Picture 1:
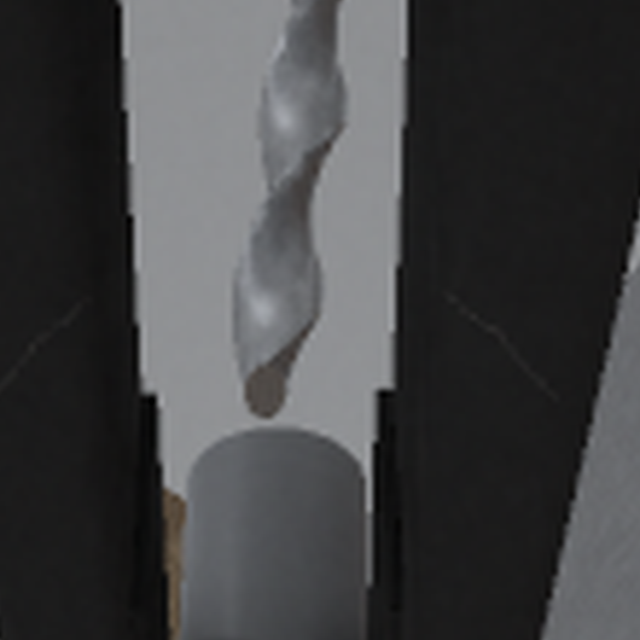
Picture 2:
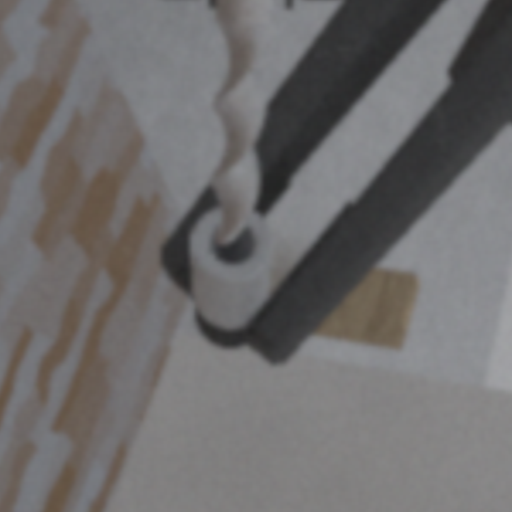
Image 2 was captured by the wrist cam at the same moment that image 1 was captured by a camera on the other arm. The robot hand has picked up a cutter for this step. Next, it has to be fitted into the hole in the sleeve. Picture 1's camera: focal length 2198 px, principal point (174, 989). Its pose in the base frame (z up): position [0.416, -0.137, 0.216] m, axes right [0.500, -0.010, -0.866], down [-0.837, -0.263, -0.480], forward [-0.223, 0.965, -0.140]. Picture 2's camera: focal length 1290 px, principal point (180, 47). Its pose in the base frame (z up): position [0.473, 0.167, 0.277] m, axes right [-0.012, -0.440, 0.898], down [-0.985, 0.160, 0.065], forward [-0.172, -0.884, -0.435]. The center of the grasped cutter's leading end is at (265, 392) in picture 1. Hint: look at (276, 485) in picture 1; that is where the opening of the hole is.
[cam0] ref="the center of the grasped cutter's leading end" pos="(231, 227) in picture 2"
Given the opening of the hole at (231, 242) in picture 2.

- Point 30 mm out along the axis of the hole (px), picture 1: (285, 160)
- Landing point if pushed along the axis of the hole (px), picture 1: (262, 498)
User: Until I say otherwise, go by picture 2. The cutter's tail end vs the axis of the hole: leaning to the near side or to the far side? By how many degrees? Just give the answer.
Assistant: Far side, 10°
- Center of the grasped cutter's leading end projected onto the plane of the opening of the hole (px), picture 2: (231, 252)
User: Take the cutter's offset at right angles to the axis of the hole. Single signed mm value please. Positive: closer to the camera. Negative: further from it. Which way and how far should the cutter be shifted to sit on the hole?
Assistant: -2
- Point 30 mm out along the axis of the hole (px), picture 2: (233, 149)
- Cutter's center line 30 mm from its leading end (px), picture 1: (315, 37)
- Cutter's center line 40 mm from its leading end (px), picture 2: (242, 31)
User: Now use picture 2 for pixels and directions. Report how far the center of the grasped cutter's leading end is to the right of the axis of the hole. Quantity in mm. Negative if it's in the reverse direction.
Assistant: 0
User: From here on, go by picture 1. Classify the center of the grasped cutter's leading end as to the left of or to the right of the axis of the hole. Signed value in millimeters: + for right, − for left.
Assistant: -1
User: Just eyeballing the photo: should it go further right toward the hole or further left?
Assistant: It should go further right.
